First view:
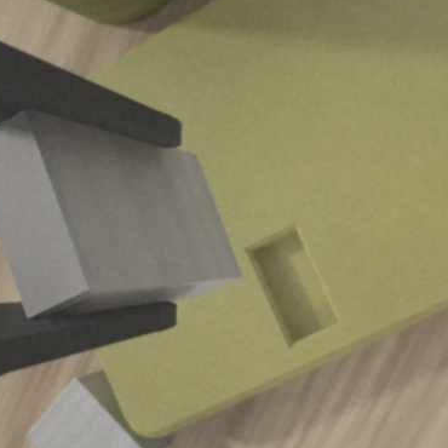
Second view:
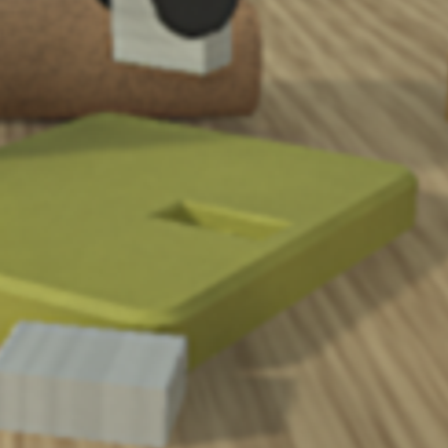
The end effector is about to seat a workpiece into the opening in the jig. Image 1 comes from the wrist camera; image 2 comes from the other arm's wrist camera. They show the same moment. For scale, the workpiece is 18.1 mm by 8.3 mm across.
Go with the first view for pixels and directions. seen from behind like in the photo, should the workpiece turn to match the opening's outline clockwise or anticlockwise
anticlockwise
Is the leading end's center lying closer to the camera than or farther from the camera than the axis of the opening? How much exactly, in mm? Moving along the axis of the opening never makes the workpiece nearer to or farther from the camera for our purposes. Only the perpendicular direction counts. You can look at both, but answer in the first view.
farther, 3.9 mm
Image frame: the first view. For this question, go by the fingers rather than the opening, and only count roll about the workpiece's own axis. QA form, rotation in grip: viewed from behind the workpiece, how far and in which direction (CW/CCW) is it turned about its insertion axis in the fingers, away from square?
25° CCW
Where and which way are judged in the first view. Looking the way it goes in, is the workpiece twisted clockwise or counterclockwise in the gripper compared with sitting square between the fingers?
It's twisted counterclockwise in the gripper.
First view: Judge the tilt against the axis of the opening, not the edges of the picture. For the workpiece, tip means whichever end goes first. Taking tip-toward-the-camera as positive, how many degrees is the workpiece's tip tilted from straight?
5 degrees
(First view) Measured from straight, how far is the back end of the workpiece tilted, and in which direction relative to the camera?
5°, away from the camera
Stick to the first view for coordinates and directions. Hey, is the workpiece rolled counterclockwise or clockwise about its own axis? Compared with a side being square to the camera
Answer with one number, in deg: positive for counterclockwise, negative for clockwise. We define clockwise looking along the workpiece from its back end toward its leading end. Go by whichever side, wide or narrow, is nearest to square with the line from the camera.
26
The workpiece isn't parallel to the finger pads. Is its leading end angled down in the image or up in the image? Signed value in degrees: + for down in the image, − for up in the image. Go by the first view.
0
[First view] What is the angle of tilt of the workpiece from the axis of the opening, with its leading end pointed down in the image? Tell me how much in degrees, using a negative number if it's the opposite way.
-1
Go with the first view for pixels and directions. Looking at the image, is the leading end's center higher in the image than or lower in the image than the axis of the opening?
higher
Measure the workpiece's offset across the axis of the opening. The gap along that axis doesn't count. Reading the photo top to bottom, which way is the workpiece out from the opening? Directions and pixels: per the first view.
Toward the top
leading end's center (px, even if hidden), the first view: (197, 227)
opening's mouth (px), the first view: (293, 286)
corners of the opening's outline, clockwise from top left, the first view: (249, 250), (294, 227), (337, 322), (291, 344)
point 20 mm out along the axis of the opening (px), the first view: (244, 294)
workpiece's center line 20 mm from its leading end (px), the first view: (68, 218)
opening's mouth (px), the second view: (220, 219)
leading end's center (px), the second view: (172, 62)
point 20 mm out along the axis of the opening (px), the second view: (225, 104)
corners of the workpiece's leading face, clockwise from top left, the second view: (117, 61), (142, 51), (228, 63), (203, 74)
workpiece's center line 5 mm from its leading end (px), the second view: (171, 33)
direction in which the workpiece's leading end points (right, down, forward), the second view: [0.05, 0.95, 0.30]
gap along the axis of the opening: 25.6 mm
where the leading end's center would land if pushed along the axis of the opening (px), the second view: (167, 207)
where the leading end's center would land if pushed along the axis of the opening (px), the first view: (272, 235)
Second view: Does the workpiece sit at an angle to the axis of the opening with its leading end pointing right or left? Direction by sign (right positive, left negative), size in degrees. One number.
3
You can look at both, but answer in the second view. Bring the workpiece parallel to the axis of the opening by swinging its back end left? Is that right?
no
